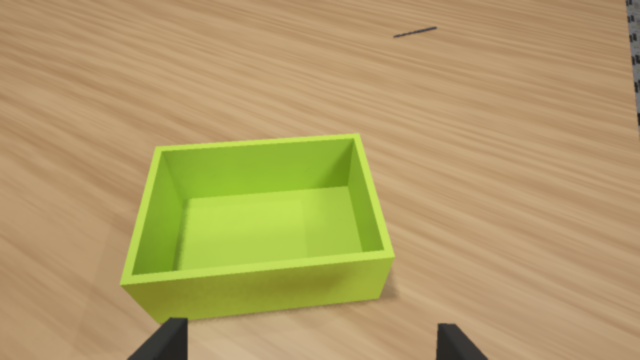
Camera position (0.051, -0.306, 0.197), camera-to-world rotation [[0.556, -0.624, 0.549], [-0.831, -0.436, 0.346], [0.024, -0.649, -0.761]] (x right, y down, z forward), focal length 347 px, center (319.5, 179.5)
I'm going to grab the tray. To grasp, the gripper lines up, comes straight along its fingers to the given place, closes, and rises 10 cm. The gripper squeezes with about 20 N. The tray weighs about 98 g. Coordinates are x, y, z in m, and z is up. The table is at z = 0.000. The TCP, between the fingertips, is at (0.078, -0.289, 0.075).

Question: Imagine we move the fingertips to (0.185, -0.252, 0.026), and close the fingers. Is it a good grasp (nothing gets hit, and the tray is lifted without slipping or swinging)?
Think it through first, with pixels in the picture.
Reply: Open fingertips: (295, 185) and (422, 188)
Their height above the table: 0.026 m
Way in: clear.
The fingers overlap it by 0.044 m from their tips.
Width at the pads: 0.009 m
Once gripped, the pads press on it head-on.
Weight: about 98 g
Center of mass: (266, 227)
The pads can hold that.
Answer: Yes.

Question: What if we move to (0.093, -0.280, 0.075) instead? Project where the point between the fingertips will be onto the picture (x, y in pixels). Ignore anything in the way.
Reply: (315, 296)
